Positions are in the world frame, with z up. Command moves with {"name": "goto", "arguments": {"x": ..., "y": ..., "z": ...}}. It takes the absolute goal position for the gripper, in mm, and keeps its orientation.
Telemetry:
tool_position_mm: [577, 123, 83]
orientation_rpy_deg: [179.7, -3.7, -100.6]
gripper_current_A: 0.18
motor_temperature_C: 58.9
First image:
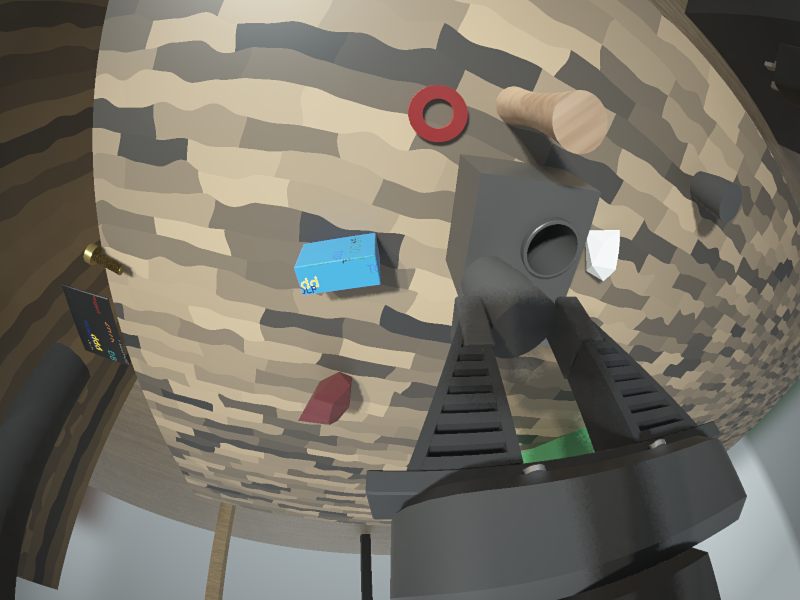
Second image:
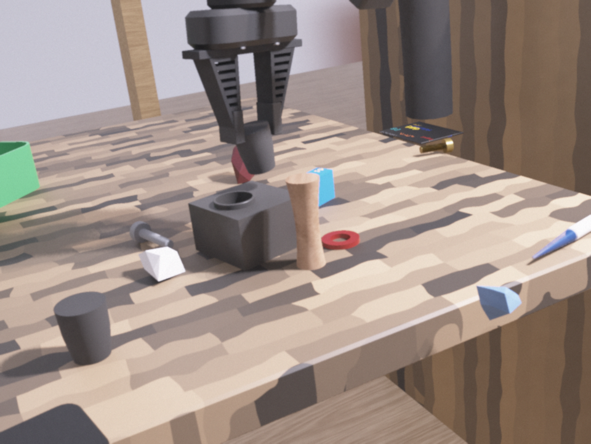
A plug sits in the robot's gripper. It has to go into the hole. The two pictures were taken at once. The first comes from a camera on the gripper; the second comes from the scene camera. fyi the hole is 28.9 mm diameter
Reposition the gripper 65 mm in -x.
{"name": "goto", "arguments": {"x": 512, "y": 123, "z": 83}}
